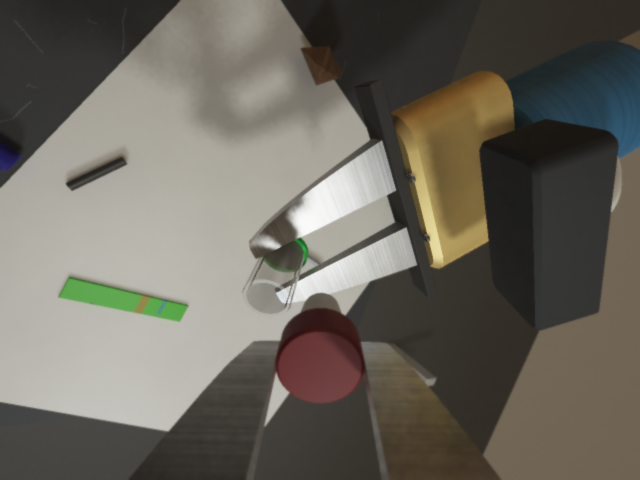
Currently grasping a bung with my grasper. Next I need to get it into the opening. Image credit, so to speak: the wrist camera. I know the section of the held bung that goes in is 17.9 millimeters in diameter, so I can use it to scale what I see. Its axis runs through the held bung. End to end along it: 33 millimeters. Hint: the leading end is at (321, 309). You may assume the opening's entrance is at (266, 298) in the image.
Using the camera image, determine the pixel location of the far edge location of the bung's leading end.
(316, 325)
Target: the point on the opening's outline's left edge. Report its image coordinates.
(246, 293)
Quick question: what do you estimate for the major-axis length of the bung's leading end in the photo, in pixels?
36
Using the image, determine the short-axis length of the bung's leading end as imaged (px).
33
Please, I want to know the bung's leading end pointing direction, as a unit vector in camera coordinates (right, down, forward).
[0.00, -0.25, 0.97]
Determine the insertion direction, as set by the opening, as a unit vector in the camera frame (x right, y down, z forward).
[0.11, -0.53, 0.84]
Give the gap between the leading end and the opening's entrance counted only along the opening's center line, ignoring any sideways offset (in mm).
10.9
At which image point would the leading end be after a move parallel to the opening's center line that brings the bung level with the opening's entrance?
(324, 289)
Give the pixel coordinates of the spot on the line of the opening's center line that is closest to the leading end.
(259, 318)
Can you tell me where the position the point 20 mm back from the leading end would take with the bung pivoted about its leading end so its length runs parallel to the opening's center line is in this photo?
(313, 354)
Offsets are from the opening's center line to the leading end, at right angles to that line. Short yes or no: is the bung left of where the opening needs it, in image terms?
No
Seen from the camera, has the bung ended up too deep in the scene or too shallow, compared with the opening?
Too shallow
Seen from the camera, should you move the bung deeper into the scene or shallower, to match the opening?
Deeper
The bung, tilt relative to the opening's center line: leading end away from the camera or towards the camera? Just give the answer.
Away
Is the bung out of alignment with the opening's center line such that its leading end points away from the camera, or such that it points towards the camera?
Away
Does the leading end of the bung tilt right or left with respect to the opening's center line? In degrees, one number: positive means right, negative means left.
-2
